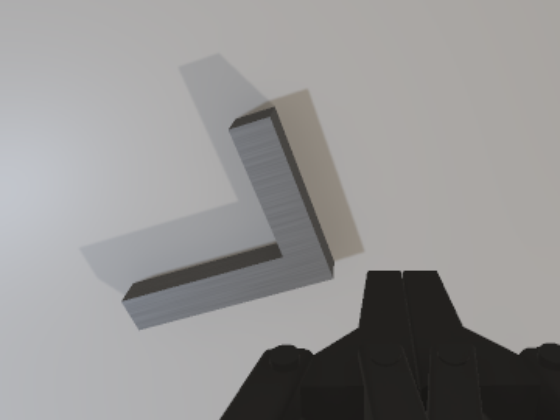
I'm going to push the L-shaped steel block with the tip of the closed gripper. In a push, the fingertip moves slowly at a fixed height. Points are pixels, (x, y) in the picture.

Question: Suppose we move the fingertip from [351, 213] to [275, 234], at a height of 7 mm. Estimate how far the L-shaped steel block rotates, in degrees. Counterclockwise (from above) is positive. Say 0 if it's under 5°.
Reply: 0
